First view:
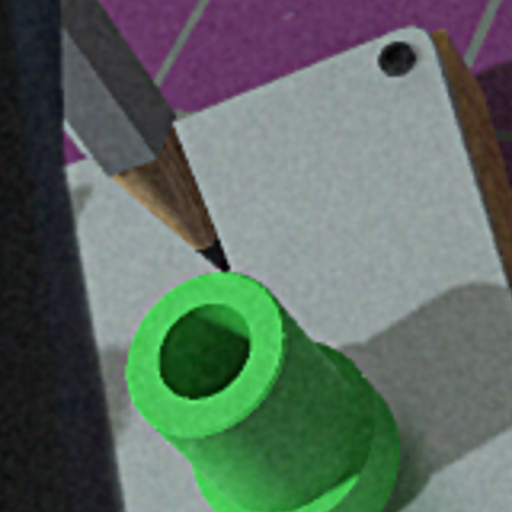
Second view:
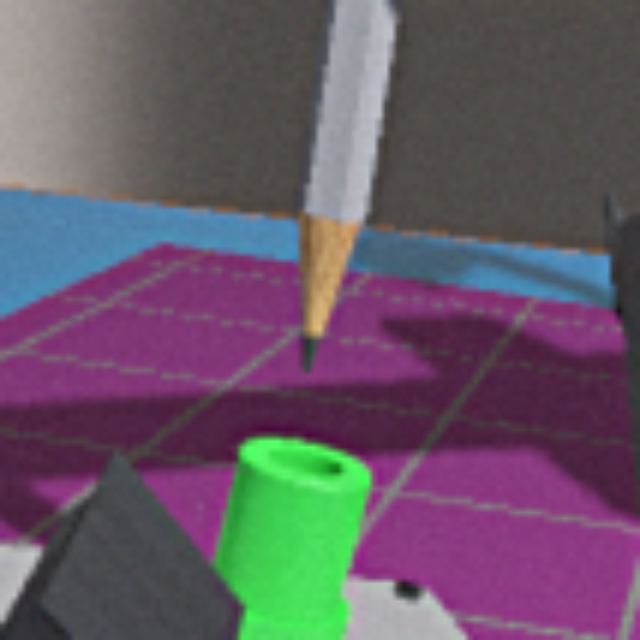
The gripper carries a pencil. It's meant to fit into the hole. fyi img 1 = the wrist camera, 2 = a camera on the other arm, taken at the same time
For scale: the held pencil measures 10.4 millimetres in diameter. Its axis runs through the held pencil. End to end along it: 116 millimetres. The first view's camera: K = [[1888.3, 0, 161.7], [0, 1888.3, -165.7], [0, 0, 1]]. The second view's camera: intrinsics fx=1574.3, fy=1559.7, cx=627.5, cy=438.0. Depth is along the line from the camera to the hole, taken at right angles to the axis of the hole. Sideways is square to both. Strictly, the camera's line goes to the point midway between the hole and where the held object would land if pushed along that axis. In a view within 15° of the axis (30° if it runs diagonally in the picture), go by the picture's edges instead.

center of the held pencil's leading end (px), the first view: x=225, y=269
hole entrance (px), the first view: x=204, y=350
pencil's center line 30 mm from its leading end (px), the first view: x=103, y=98
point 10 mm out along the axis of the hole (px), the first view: x=165, y=309
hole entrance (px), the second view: x=307, y=462
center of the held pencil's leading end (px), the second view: x=306, y=371
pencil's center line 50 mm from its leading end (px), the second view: x=356, y=39
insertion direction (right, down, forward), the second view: [-0.28, 0.93, 0.23]
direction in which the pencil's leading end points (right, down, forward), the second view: [-0.19, 0.95, 0.24]
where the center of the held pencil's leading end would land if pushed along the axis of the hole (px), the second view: x=288, y=443
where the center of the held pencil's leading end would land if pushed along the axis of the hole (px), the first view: x=269, y=319
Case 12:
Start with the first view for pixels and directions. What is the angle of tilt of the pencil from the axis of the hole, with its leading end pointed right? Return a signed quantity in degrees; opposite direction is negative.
-4
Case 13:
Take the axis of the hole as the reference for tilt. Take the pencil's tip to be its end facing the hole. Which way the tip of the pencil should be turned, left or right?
It should be turned to the right.
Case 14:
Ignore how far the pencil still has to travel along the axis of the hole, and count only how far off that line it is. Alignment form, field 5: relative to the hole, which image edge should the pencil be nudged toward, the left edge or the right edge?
Left edge
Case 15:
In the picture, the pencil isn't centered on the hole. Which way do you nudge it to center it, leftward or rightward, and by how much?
Leftward, 8 mm
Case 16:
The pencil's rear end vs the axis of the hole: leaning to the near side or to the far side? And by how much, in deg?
far side, 3°
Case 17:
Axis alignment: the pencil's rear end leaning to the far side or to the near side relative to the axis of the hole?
far side
